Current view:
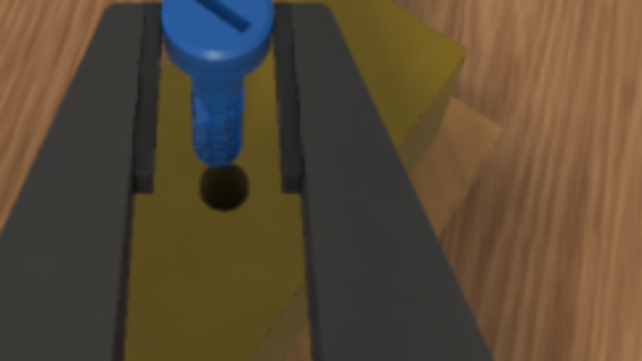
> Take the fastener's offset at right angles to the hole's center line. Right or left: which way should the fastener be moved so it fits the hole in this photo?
right
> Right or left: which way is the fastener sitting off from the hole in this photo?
left
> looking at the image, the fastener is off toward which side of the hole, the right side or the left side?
the left side
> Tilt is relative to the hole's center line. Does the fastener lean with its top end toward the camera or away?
away
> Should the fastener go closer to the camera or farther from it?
Closer
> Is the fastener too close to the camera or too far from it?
Too far
